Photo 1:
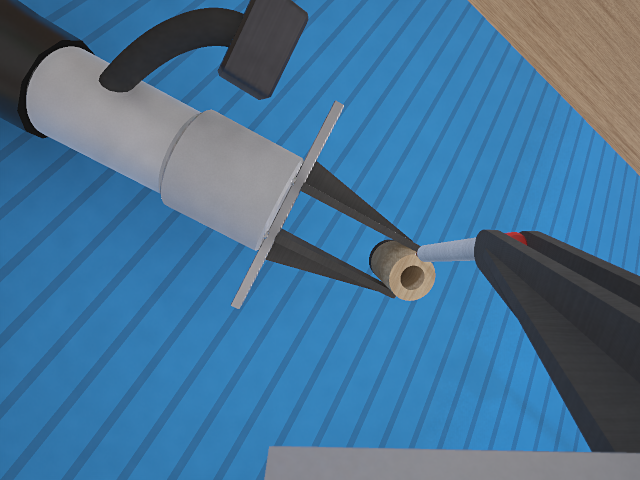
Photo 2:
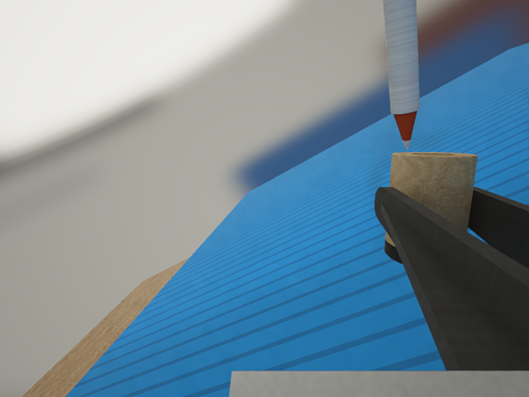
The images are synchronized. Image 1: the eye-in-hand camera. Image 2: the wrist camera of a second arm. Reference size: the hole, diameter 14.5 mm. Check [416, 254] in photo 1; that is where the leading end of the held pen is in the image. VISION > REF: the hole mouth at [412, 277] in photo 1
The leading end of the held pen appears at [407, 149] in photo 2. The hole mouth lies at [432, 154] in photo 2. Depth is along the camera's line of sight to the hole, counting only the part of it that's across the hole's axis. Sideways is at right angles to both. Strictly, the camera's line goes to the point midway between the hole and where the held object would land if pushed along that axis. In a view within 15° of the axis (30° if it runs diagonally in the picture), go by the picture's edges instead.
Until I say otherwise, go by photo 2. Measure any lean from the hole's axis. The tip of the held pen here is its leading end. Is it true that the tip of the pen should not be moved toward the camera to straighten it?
No

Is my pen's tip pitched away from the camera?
Yes.

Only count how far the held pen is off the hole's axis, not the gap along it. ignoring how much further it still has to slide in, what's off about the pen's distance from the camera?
it's too close

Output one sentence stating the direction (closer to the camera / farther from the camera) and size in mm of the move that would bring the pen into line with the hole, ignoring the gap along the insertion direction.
Move it 11.8 mm farther from the camera.

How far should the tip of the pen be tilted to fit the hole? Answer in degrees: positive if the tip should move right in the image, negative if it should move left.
-7°

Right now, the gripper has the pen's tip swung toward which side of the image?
Right
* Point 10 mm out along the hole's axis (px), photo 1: [420, 283]
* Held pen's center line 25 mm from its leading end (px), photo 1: [434, 252]
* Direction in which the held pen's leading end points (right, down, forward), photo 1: [-0.09, 0.07, 0.99]
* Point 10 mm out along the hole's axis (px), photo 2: [435, 126]
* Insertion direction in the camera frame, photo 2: [0.01, 0.98, 0.21]
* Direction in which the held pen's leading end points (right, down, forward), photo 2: [0.23, 0.89, 0.38]
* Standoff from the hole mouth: 2.4 mm
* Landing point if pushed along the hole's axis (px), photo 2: [406, 155]
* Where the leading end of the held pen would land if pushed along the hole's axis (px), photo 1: [414, 253]

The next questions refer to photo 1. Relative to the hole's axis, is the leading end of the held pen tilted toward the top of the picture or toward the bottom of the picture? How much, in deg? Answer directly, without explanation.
Down, 17 deg

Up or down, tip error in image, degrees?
Down 17°
